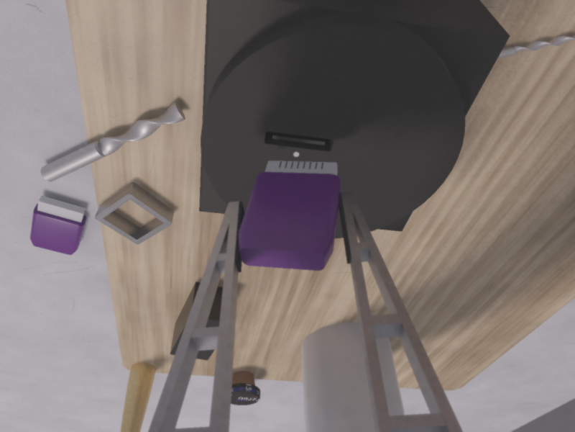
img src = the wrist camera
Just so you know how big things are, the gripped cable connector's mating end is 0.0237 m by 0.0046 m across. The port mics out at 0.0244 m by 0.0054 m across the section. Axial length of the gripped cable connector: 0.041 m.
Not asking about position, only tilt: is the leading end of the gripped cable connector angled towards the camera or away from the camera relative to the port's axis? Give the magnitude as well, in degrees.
away, 2°
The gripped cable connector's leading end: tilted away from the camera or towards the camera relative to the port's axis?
away
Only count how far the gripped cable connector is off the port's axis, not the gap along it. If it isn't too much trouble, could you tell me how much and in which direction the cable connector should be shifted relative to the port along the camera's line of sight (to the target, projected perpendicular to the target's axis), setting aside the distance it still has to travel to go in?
2.3 mm toward the camera
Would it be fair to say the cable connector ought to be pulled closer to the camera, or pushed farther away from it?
pulled
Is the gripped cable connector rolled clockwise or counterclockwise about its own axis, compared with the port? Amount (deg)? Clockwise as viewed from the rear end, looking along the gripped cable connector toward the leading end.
counterclockwise, 16°
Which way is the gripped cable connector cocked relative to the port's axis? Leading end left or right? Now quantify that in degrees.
right, 11°
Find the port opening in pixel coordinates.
[299, 141]
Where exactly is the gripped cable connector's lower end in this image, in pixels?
[302, 166]
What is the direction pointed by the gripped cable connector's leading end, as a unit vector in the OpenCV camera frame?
[0.16, -0.71, 0.69]
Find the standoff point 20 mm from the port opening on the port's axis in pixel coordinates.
[301, 179]
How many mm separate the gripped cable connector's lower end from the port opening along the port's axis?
10.8 mm
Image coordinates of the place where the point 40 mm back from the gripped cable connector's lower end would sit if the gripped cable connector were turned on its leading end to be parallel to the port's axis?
[309, 260]
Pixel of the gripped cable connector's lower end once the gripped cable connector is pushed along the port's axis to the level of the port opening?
[301, 146]
